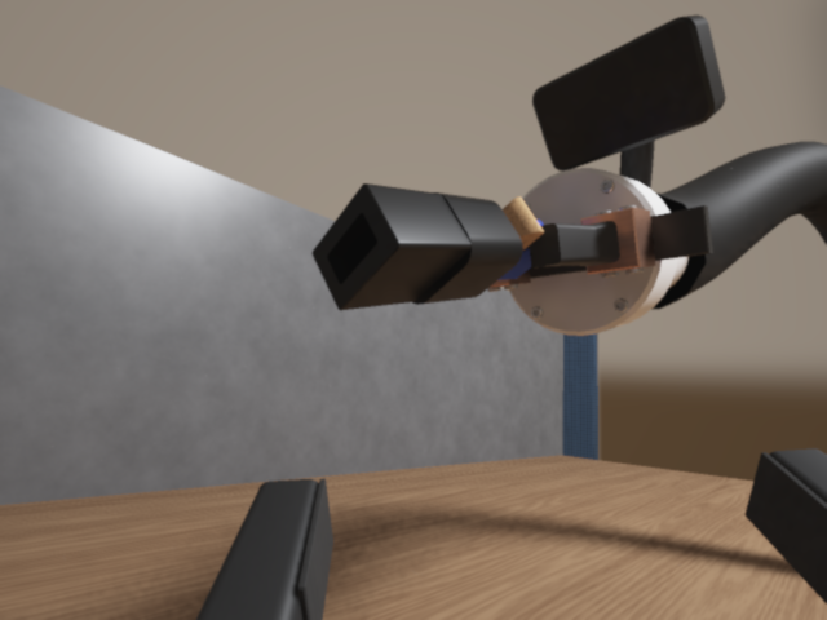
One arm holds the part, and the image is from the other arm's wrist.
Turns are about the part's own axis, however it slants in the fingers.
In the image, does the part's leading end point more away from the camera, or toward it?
Toward
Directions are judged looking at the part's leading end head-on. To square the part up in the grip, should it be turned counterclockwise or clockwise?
Clockwise
